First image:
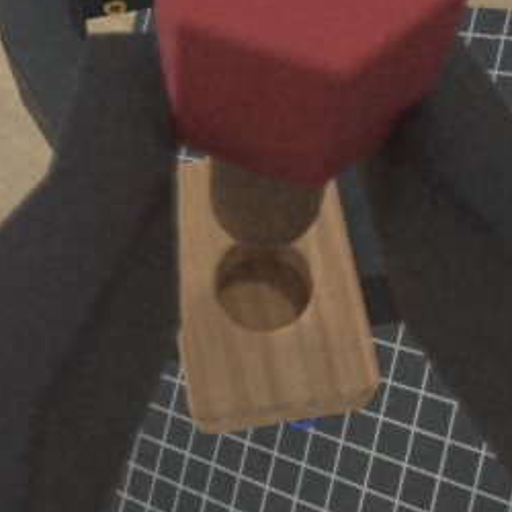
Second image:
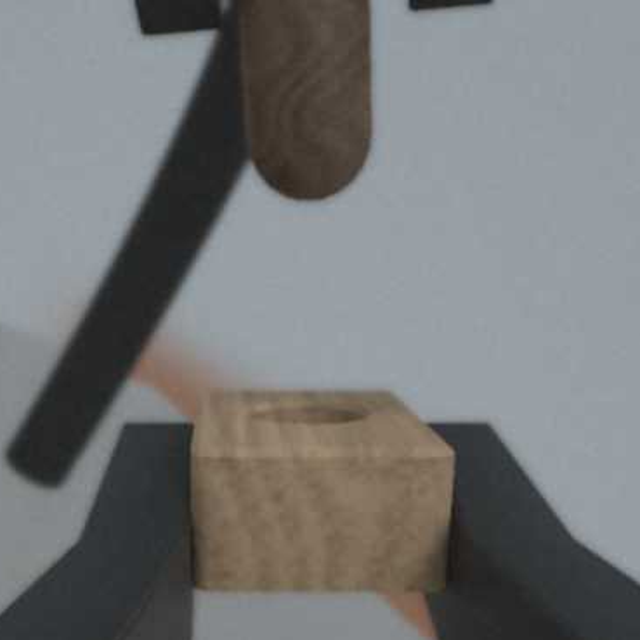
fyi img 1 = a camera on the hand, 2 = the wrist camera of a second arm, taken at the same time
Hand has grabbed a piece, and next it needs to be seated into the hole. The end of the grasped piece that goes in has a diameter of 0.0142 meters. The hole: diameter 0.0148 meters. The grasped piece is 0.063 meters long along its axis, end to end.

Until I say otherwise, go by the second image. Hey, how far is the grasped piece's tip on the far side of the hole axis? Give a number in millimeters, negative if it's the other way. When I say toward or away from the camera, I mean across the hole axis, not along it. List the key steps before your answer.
The second image: leading end at (311, 200), hole at (307, 412)
The first image: leading end at (262, 213), hole at (263, 282)
Let g be the gap along the axis, d the offset away from the second image's camera, and s the offset to the right in the second image
s ≈ 0.0 mm
In the second image it looks 24.3 mm out along the axis: 0.98 g + 0.18 d = 24.3
In the first image it looks 9.0 mm out along the axis: 0.24 g - 0.96 d - 0.13 s = 9.0
Solving: g = 25.4 mm, d = -3.0 mm
=> -3.0

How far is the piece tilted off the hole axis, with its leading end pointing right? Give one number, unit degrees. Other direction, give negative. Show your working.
Leading end at (311, 200)
10 mm back along its center line: (308, 107)
If it were straight, that would be at (313, 108)
The difference has a component of 5.6 px left
At about 8.96 px/mm, that's 5.6 / 8.96 = 0.6 mm
Its rear end leans asin(0.6 / 10) = 3° that way, so its leading end points right
=> 3

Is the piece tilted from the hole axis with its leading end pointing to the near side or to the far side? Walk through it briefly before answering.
Leading end at (311, 200)
10 mm back along its center line: (308, 107)
If it were straight, that would be at (313, 108)
The difference has a component of 0.8 px to the near side
At about 1.1 px/mm, that's 0.8 / 1.1 = 0.7 mm
Its rear end leans asin(0.7 / 10) = 4° that way, so its leading end points to the far side
=> Far side
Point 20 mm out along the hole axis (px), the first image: (264, 246)
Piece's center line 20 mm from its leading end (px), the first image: (272, 148)
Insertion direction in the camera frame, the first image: [0.10, 0.35, 0.93]
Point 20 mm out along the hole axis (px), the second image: (310, 247)
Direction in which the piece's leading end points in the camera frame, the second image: [0.07, 0.94, 0.33]
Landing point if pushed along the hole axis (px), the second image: (306, 416)
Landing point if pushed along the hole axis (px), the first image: (261, 262)

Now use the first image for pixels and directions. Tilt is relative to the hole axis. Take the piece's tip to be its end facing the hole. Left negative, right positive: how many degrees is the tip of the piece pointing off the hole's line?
-3°
